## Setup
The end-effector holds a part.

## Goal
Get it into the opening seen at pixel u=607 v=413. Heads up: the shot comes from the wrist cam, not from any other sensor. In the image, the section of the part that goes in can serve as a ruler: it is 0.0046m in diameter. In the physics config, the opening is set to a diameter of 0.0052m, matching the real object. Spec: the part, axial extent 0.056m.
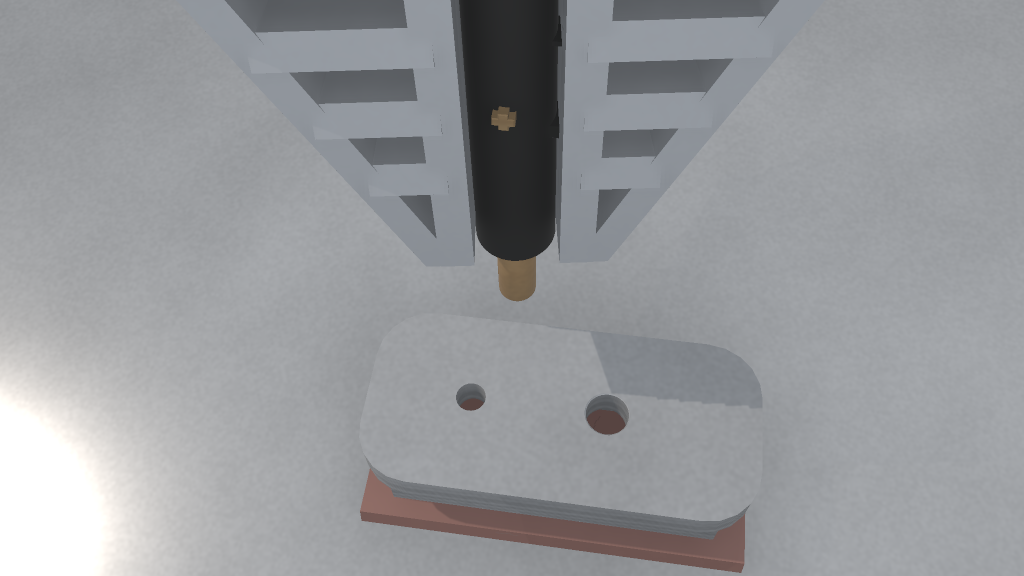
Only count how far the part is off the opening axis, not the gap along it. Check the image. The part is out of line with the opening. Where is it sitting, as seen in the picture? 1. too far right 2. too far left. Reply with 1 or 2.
2
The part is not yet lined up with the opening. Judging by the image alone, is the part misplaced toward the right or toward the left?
Toward the left
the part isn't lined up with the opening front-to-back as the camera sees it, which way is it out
back, away from the camera
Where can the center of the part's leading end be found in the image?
[517, 286]
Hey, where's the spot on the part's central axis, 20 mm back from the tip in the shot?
[514, 188]
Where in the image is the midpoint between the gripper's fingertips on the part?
[515, 212]
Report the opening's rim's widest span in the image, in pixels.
44
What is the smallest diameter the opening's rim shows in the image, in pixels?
39
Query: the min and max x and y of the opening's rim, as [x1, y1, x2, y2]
[585, 394, 629, 434]
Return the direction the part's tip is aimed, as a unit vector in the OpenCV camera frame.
[0.02, 0.52, 0.85]
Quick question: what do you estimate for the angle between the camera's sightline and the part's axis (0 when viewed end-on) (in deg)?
31
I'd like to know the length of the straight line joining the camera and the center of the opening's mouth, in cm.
11.4 cm
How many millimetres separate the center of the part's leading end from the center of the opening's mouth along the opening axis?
6 mm
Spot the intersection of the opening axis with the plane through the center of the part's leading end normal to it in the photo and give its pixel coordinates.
[610, 394]
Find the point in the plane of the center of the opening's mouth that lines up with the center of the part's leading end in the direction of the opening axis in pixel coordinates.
[518, 308]
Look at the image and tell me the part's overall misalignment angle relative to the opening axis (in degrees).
0
